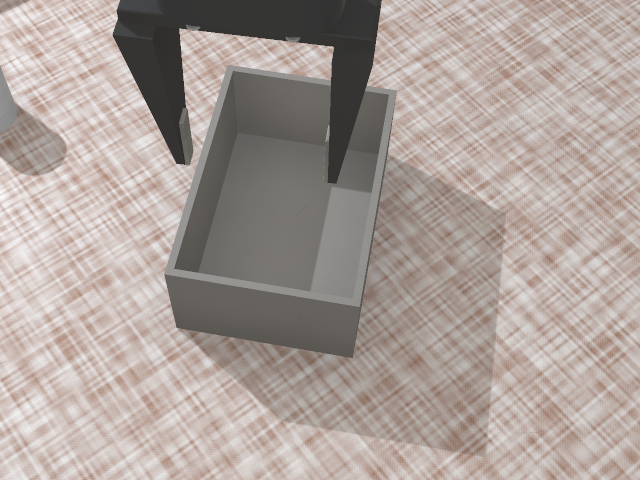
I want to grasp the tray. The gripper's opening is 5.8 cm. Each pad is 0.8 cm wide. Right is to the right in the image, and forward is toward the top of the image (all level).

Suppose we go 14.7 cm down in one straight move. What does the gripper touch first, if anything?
The tray
